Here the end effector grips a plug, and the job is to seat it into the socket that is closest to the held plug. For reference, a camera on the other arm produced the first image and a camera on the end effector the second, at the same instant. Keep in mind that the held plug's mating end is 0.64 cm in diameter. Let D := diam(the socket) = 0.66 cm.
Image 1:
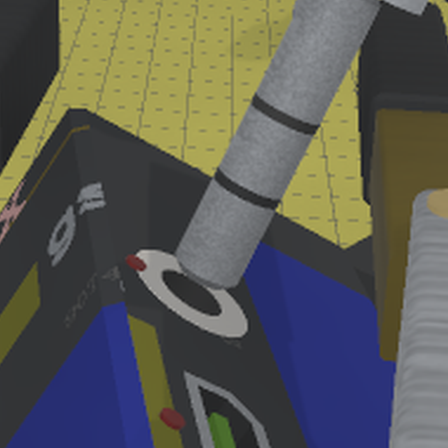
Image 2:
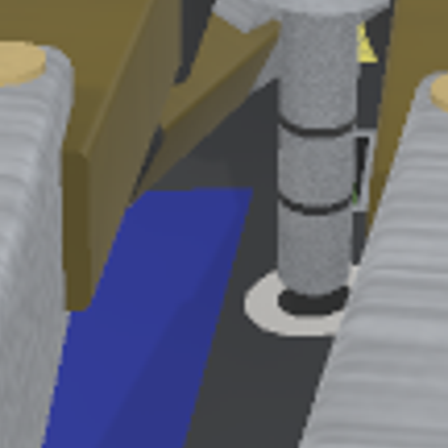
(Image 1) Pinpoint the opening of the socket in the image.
(191, 292)
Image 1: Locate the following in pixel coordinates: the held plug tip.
(202, 276)
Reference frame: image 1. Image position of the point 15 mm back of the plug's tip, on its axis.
(275, 132)
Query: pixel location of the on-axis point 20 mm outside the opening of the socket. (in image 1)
(315, 117)
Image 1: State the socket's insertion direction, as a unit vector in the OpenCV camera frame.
[-0.56, 0.79, 0.25]
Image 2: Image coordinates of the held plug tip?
(313, 280)
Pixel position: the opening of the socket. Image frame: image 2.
(315, 298)
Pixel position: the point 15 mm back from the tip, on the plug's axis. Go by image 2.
(317, 134)
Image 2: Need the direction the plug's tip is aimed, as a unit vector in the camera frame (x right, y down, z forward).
[-0.04, 0.87, 0.49]
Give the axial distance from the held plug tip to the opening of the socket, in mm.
1.8
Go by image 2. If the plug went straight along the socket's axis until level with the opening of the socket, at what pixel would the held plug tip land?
(315, 298)
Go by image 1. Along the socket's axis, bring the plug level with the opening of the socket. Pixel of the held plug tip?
(191, 292)
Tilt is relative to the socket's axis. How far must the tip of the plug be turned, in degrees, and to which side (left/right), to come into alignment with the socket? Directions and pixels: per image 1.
8 degrees, left
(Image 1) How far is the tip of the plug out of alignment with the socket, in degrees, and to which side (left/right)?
8 degrees, right
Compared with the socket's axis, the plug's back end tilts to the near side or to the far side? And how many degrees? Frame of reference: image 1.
2° to the far side
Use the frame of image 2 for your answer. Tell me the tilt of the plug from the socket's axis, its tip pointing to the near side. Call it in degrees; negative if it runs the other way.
-6
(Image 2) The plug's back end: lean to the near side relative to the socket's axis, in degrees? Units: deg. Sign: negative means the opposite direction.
6
